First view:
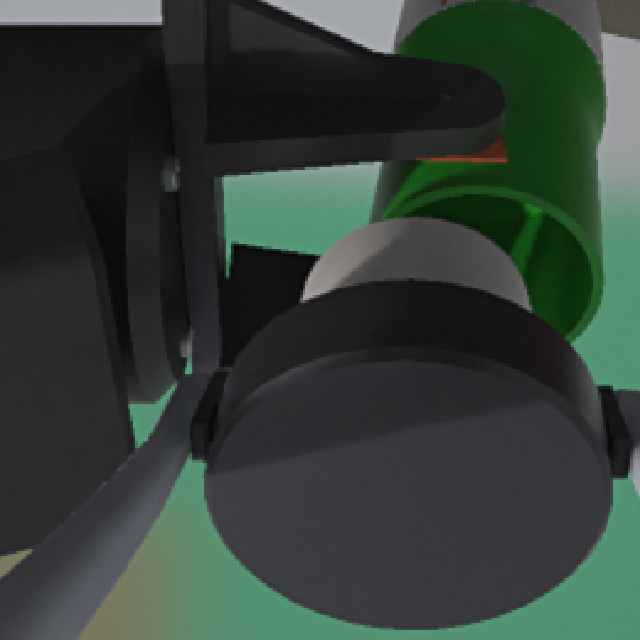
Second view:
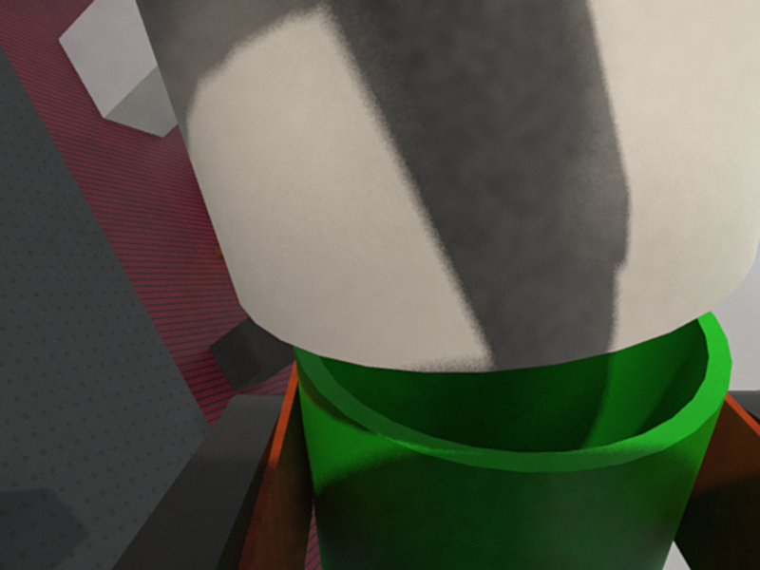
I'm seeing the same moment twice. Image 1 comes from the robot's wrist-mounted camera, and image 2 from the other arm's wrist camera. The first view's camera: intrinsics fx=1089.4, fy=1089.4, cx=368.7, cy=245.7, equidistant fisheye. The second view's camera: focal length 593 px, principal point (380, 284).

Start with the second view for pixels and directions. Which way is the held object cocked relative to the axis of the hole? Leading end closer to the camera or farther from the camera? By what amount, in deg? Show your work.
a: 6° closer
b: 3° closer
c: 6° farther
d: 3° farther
If it were straight, the held object would be seen about 64° from end-on
It's seen about 67° from end-on
Its tail end leans 67 - 64 = 3° farther from the camera, so its leading end points closer to the camera
Answer: b
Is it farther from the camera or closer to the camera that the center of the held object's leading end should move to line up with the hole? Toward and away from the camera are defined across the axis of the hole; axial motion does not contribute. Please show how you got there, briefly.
The second view: leading end at (474, 228), hole at (499, 310)
The first view: leading end at (415, 313), hole at (481, 284)
Let g be the gap along the axis, d the offset away from the second view's camera, and s the offset to the right in the second view
s ≈ -2.3 mm
In the second view it looks 5.1 mm out along the axis: 0.84 g + 0.55 d + 0.01 s = 5.1
In the first view it looks -8.7 mm across the axis (right is positive): 0.97 d - 0.25 s = -8.7
Solving: g = 12.4 mm, d = -9.6 mm
Answer: Farther
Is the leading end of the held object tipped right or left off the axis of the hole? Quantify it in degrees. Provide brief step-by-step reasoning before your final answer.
Leading end at (474, 228)
10 mm back along its center line: (461, 69)
If it were straight, that would be at (484, 69)
The difference has a component of 22.9 px left
At about 17.63 px/mm, that's 22.9 / 17.63 = 1.3 mm
Its tail end leans asin(1.3 / 10) = 7° that way, so its leading end points right
Answer: 7° right
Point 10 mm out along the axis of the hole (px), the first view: (477, 331)
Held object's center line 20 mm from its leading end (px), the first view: (411, 410)
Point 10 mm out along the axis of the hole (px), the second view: (509, 206)
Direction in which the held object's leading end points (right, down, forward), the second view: [0.14, 0.88, 0.45]
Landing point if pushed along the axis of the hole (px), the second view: (465, 376)
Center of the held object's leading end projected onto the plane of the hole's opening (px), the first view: (423, 256)
